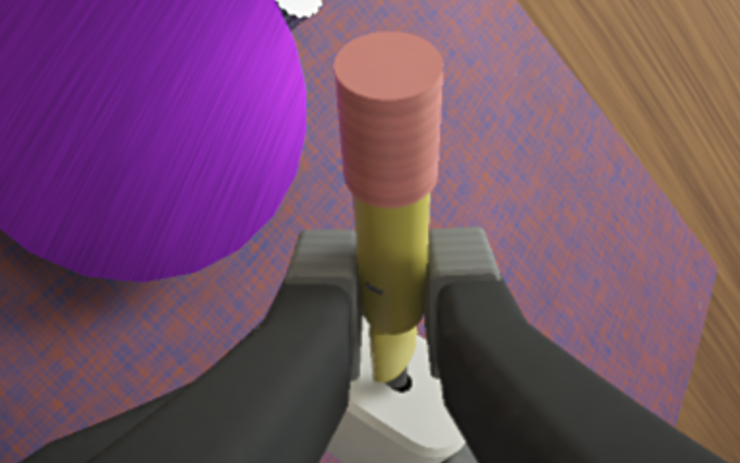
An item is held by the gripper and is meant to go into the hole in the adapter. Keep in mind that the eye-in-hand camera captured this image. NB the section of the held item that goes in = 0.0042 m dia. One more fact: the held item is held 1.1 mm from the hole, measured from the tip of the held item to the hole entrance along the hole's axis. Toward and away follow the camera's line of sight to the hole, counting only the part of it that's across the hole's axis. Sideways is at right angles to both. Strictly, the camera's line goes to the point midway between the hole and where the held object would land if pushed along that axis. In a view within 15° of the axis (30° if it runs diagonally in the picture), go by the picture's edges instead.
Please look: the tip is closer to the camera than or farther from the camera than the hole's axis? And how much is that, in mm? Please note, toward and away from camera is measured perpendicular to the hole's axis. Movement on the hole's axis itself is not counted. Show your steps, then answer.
Tip at (395, 377), hole at (400, 381)
Gap along the axis ≈ 1.1 mm
Pushed straight in, it lands at (392, 380)
Its miss has a component of 3.8 px closer to the camera
Scale that way ≈ 4.71 px/mm
Offset = 3.8 / 4.71 = 0.8 mm
Answer: 0.8 mm closer

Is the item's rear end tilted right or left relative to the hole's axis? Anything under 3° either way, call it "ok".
left

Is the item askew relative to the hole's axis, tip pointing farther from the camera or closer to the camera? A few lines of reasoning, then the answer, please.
Tip at (395, 377)
50 mm back along its center line: (391, 207)
If it were straight, that would be at (534, 214)
The difference has a component of 64.6 px closer to the camera
At about 5.8 px/mm, that's 64.6 / 5.8 = 11.1 mm
Its rear end leans asin(11.1 / 50) = 13° that way, so its tip points farther from the camera
Answer: farther

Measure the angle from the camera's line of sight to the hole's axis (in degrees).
31

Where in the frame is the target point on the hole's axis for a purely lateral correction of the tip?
(402, 378)
